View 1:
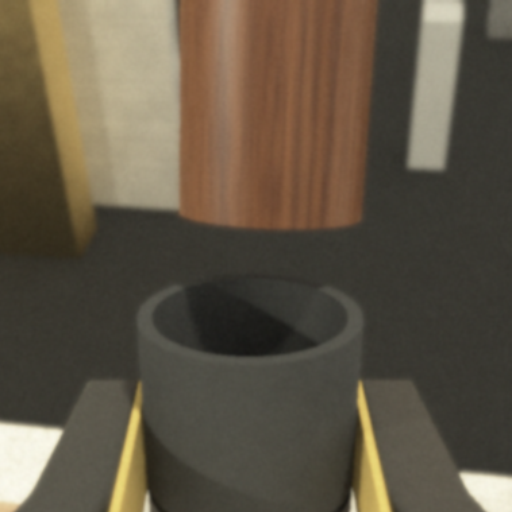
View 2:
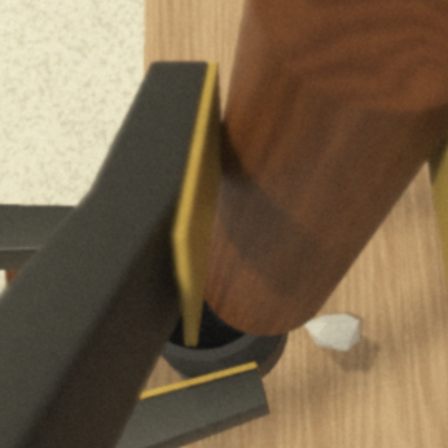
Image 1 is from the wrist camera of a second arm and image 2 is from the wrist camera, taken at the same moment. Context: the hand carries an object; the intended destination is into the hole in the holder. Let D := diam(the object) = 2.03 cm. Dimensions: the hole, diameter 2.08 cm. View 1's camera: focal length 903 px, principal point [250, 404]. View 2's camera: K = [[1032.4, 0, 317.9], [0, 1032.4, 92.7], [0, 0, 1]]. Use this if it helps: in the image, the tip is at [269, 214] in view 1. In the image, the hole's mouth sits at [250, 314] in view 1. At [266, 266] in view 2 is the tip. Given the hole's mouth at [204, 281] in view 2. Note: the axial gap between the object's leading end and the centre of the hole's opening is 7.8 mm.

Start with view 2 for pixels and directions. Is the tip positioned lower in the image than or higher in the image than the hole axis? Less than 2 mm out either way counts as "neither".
neither

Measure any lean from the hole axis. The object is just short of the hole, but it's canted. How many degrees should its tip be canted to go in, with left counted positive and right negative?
-9°

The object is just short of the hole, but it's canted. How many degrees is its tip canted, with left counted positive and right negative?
+9°

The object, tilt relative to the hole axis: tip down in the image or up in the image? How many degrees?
down, 1°
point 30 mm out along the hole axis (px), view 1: [250, 7]
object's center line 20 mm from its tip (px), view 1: [277, 20]
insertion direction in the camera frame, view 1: [0.00, 0.87, 0.49]
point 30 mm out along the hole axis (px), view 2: [178, 225]
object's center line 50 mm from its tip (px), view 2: [319, 141]
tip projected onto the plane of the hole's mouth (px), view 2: [269, 278]
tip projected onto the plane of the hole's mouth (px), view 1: [269, 280]

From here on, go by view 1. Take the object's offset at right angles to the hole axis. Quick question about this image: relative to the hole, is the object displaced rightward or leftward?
It's displaced rightward.

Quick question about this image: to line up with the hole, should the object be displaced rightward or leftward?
It should be displaced leftward.
